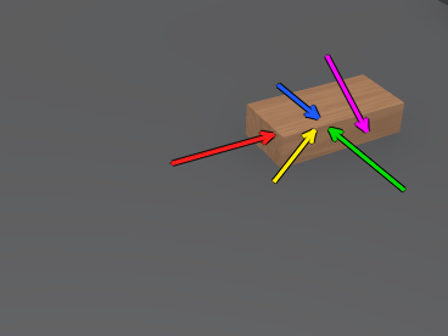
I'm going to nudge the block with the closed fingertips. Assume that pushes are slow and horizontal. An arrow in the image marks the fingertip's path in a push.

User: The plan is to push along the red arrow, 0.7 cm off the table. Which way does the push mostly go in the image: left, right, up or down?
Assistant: right

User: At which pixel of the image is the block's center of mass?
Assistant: [324, 118]

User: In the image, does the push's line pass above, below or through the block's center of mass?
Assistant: Through it

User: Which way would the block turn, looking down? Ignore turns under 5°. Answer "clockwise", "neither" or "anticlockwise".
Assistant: neither
